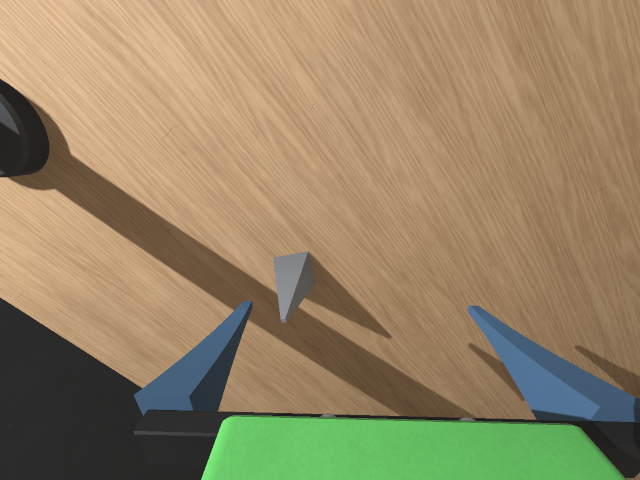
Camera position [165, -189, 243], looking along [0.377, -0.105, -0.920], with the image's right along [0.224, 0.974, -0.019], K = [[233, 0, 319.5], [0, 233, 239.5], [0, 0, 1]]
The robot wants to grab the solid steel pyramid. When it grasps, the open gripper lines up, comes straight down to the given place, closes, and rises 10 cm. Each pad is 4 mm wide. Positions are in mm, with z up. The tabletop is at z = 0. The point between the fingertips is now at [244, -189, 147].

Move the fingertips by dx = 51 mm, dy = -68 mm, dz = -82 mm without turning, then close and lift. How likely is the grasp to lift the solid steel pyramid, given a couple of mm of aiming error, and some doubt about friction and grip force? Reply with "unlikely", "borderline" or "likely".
likely

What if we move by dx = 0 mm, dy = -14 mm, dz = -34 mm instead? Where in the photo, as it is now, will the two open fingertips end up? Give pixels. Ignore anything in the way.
[246, 273] and [414, 276]

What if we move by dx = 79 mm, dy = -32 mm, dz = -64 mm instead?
[268, 334] and [389, 336]

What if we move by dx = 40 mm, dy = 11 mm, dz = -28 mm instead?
[298, 321] and [461, 324]

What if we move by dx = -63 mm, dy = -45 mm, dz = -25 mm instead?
[144, 193] and [352, 195]

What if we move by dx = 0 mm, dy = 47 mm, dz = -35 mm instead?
[338, 254] and [514, 257]

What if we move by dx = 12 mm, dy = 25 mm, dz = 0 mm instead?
[306, 314] and [519, 318]

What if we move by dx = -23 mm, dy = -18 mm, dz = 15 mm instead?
[183, 291] and [444, 296]

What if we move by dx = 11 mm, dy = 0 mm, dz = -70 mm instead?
[282, 259] and [418, 261]
